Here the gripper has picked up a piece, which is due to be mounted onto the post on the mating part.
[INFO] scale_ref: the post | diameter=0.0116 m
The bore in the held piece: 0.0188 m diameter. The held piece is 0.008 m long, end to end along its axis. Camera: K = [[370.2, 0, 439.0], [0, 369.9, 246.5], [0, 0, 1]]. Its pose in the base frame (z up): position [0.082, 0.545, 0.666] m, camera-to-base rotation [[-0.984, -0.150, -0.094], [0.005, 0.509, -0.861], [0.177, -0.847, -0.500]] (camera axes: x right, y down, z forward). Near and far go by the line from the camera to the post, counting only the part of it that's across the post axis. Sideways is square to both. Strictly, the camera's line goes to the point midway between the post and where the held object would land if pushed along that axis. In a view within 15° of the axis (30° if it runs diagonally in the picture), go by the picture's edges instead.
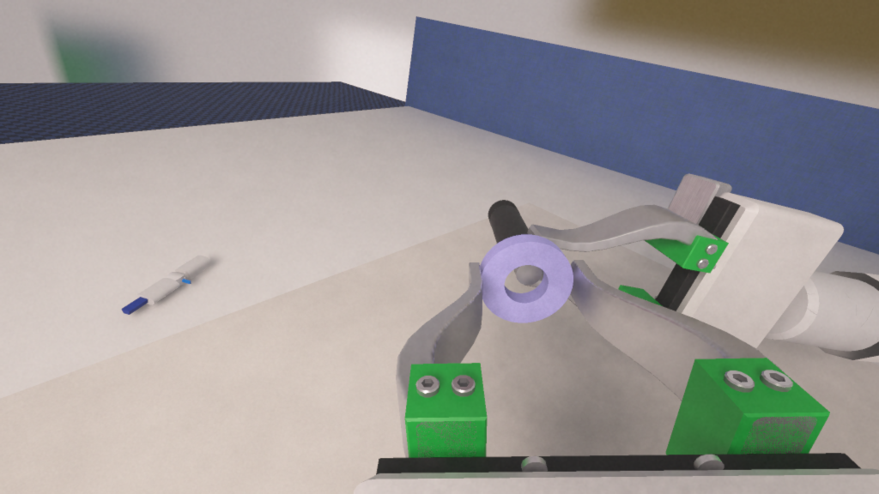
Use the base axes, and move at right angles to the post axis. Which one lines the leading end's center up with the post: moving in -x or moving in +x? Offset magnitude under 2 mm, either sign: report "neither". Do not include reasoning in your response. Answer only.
-x
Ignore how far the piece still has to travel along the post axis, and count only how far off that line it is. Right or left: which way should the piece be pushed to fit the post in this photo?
It should be pushed to the right.
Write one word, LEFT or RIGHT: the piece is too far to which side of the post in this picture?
LEFT
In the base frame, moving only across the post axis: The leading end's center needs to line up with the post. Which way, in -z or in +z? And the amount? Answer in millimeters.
+z, 0.6 mm
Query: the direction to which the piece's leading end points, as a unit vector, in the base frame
[-0.04, -0.99, -0.11]
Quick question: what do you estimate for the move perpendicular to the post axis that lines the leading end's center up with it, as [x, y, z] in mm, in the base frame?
[-3.0, 0.1, 0.6]
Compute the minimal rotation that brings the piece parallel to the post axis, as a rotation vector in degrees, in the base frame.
[0, 0, 0]
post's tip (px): (528, 274)
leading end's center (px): (522, 275)
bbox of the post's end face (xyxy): [516, 262, 541, 285]
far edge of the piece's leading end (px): (536, 309)
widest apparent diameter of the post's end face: 26 px
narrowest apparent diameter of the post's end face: 22 px
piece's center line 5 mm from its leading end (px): (524, 280)
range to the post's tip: 17.3 cm
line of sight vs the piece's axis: 31°
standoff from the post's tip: 1.0 mm
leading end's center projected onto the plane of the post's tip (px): (522, 274)
